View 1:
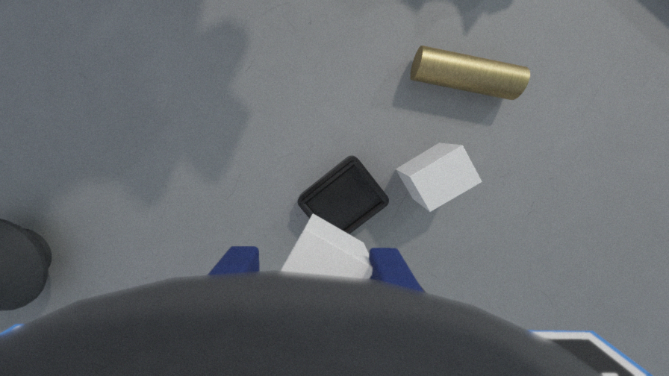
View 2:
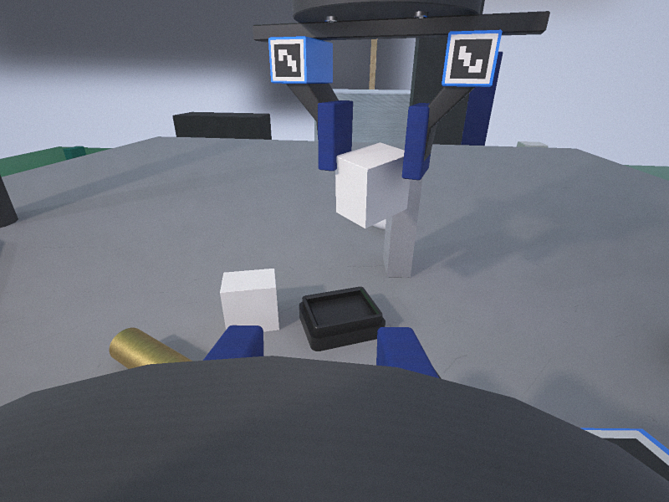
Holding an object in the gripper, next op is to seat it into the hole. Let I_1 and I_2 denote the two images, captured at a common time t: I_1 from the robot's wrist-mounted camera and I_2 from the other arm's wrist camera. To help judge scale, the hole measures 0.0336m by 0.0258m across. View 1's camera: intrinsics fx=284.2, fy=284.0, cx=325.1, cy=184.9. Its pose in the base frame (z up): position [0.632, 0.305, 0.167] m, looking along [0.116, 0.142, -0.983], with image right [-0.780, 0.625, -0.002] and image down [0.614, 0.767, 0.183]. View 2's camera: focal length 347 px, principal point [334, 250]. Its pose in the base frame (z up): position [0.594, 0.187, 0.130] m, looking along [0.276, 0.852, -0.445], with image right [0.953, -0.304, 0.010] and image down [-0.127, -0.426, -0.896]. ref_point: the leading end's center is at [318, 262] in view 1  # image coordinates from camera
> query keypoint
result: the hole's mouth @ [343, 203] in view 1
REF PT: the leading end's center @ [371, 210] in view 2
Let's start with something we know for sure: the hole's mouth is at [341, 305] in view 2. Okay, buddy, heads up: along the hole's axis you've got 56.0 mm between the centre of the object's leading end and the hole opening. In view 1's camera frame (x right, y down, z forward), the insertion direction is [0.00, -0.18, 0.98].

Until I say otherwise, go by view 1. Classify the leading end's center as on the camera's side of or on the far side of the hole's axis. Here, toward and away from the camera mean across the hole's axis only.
Far side
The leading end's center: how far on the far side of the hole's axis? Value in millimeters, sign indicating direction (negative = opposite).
7
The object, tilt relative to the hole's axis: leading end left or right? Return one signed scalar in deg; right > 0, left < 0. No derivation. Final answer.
0.7
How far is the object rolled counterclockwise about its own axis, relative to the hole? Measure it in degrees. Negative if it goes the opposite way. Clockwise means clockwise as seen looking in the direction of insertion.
21.6
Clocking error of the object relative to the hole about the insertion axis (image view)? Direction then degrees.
CCW 21.6 deg
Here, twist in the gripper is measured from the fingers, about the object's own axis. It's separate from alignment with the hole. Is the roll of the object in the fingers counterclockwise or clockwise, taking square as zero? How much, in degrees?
Clockwise, 29.2°
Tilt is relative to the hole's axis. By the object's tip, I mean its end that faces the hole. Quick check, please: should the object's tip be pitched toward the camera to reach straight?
Yes
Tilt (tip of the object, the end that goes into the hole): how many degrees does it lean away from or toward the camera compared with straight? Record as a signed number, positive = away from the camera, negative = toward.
8.8°
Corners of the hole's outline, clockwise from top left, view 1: [305, 204], [353, 166], [382, 203], [334, 238]
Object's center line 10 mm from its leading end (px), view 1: [316, 271]
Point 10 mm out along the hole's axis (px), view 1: [345, 208]
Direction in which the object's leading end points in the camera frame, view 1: [0.03, -0.03, 1.00]
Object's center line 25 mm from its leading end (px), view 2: [373, 163]
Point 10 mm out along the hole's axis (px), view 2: [341, 290]
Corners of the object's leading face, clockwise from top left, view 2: [336, 212], [377, 195], [406, 209], [365, 229]
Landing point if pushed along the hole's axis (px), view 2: [366, 302]
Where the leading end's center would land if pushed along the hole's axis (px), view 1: [321, 217]
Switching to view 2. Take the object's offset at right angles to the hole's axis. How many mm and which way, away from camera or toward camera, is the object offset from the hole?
4 mm away from the camera.
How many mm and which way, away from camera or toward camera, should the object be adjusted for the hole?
4 mm toward the camera.
